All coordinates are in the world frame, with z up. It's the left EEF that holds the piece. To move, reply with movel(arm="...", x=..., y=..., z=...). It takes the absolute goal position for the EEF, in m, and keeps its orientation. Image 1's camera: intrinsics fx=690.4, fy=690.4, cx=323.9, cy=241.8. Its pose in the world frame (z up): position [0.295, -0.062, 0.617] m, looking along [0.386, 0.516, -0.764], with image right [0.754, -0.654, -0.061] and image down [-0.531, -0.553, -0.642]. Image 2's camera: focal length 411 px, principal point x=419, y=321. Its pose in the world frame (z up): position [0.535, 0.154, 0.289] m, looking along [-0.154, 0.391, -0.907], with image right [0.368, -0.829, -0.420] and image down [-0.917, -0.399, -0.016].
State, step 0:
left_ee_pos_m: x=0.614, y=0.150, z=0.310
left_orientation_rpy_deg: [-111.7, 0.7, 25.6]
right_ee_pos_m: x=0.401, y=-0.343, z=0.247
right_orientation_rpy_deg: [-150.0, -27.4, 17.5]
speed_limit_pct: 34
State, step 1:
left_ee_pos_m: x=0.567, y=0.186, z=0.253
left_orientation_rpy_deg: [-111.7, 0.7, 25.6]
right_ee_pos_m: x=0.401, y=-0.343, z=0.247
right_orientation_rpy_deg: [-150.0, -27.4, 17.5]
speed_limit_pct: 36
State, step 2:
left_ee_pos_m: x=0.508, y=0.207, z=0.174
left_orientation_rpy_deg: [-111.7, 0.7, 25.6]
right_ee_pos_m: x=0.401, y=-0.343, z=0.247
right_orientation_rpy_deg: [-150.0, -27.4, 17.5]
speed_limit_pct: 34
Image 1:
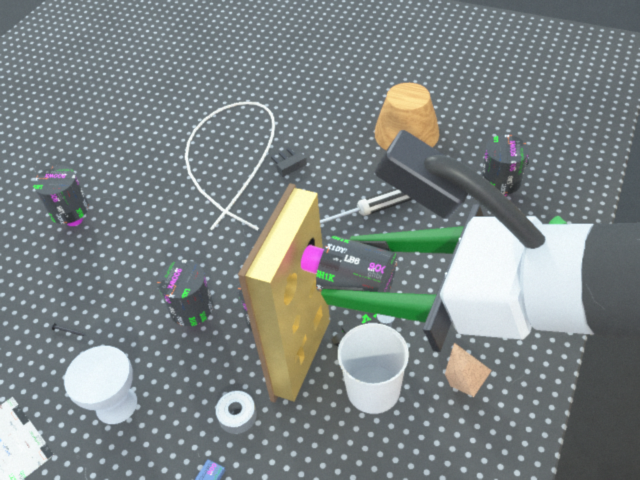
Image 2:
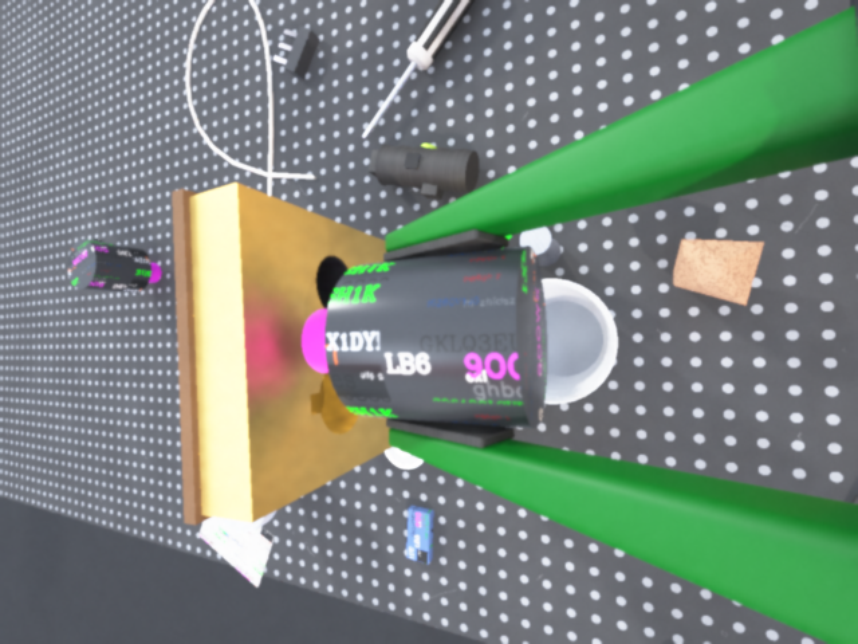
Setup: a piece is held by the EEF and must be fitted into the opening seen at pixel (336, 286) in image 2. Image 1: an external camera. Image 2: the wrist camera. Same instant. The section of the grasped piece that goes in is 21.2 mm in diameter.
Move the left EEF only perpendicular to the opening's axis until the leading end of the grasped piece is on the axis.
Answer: movel(arm="left", x=0.527, y=0.217, z=0.155)
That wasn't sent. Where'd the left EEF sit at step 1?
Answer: x=0.567, y=0.186, z=0.253
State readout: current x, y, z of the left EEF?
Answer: x=0.508, y=0.207, z=0.174
